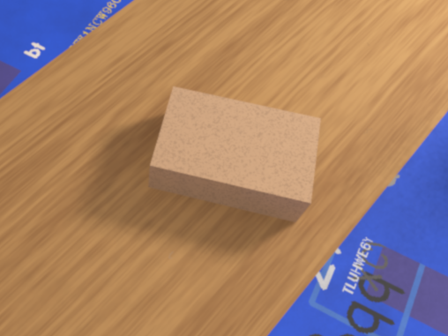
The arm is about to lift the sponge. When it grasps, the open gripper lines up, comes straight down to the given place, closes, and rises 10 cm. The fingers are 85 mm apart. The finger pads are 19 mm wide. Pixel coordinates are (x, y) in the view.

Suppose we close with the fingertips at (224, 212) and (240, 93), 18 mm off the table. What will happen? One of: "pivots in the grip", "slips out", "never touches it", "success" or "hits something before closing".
success
